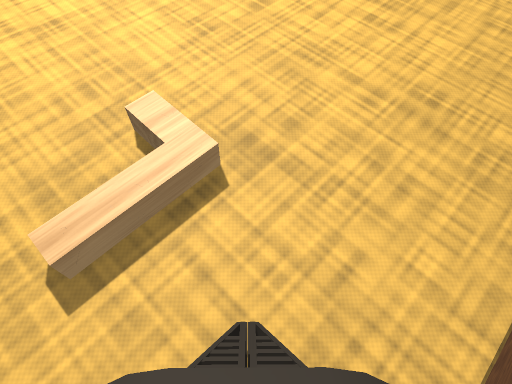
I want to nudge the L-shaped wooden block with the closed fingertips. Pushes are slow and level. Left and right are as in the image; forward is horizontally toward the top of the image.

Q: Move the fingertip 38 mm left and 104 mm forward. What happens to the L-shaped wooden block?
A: It slides, and turns counterclockwise by about 35° (seen from above).

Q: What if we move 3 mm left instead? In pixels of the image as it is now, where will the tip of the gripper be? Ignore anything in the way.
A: (238, 331)

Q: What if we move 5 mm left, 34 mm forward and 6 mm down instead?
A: (237, 247)

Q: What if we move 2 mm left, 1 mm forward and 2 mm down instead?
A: (241, 329)

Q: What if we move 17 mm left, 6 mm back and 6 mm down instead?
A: (199, 352)
